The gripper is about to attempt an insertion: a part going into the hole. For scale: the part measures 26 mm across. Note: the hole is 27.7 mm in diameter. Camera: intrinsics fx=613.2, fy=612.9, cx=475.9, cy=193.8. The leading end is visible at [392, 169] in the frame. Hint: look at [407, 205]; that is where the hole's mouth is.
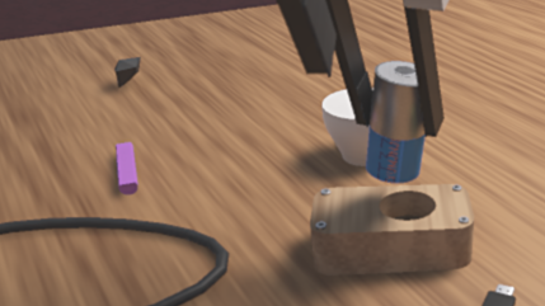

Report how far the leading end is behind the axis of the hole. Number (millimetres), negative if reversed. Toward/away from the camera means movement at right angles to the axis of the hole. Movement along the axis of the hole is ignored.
+5.5
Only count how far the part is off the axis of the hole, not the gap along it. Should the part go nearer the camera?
Yes
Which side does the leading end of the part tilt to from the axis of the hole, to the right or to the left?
left
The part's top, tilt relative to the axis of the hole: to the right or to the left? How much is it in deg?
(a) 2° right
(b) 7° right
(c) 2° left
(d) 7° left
b
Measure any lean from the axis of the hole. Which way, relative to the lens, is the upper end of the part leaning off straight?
Toward the lens
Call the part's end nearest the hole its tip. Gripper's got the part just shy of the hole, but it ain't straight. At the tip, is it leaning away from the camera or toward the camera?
Away
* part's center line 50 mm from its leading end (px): [404, 72]
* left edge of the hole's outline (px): [379, 205]
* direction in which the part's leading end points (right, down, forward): [-0.18, 0.82, 0.54]
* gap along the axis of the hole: 17.1 mm
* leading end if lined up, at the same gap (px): [407, 174]
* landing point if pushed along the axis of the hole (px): [393, 199]
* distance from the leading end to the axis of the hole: 8.8 mm
